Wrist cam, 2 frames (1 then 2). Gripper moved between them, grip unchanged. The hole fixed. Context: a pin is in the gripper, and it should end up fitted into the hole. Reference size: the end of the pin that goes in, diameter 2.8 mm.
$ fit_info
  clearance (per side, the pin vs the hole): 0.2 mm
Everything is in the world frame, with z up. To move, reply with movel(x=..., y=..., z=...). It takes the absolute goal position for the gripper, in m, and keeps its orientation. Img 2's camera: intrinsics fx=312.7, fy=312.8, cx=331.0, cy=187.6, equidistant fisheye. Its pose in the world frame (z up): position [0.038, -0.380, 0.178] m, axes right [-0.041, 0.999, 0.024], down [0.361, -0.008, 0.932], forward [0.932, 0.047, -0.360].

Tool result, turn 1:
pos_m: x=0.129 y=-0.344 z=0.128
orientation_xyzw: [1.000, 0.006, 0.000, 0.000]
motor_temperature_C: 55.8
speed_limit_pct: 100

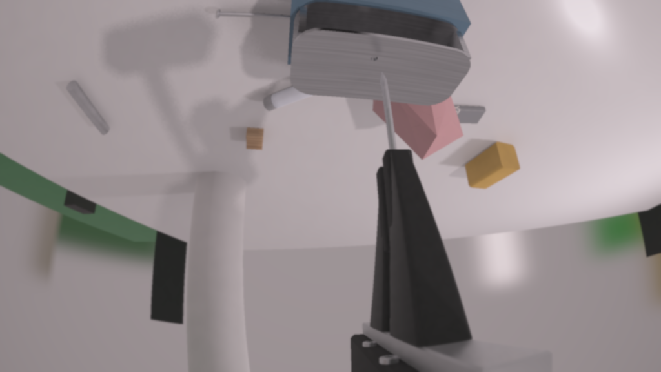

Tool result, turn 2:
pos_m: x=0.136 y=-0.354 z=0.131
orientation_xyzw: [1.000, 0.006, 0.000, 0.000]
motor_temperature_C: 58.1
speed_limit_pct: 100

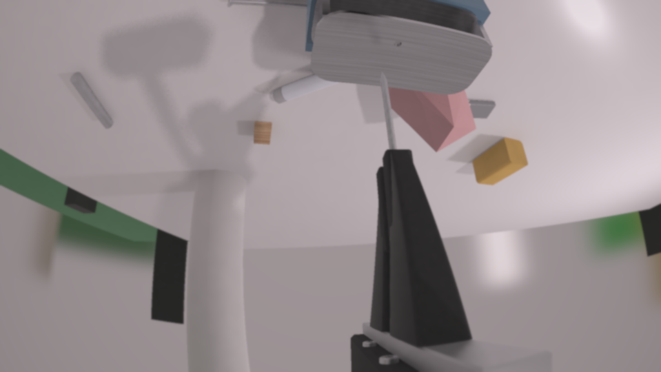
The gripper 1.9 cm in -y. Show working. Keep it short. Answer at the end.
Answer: Now at x=0.136 y=-0.354 z=0.131
Move by x=0.000 y=-0.019 z=0.000
x: 0.136 + 0.000 = 0.136
y: -0.354 - 0.019 = -0.373
z: 0.131 + 0.000 = 0.131
Answer: movel(x=0.136, y=-0.373, z=0.131)
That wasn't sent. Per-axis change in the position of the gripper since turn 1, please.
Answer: x=0.007 y=-0.010 z=0.003
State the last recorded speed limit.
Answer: 100%
